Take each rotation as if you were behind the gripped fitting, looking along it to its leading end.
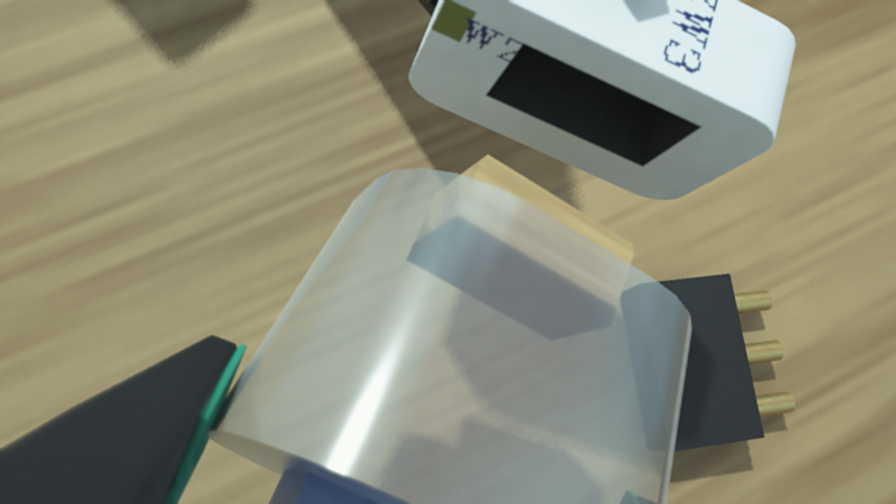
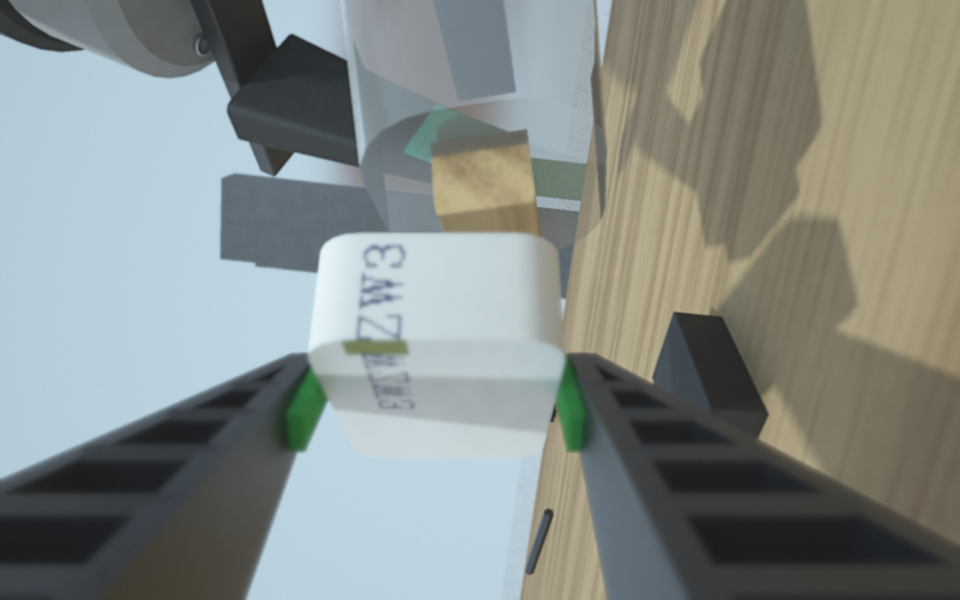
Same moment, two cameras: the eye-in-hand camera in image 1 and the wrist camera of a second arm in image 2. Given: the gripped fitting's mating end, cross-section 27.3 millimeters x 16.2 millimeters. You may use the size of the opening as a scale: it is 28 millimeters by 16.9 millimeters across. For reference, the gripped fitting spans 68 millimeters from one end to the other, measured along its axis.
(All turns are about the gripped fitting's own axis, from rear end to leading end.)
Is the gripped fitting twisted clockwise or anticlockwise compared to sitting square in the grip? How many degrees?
clockwise, 8°

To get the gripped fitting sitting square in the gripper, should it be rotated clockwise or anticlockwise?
anticlockwise
